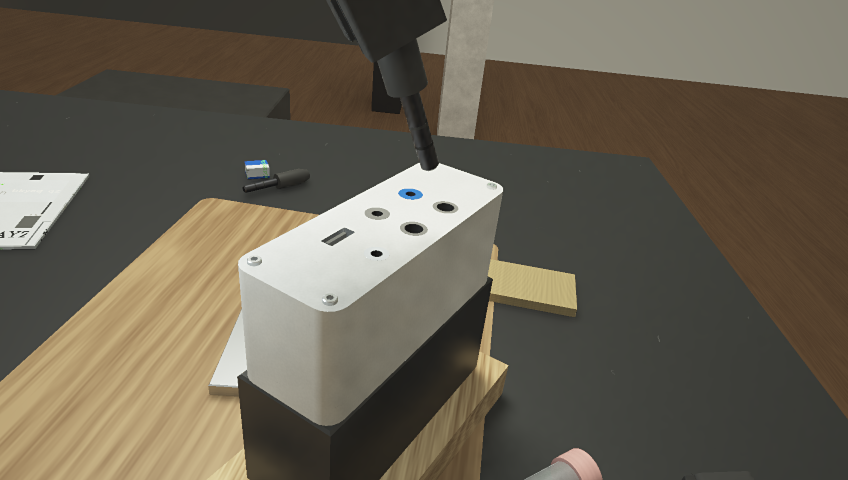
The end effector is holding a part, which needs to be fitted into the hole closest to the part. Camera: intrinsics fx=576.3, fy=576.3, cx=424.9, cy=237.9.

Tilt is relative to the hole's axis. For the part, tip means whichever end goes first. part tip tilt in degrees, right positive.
19

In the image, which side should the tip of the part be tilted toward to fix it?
Left

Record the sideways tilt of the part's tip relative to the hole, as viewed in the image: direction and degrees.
Right, 19°

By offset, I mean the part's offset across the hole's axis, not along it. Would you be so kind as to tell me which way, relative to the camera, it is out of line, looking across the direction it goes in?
Away from the camera

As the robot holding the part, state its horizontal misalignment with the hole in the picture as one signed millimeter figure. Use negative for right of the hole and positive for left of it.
-4 mm

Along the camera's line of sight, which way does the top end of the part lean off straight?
Toward the camera
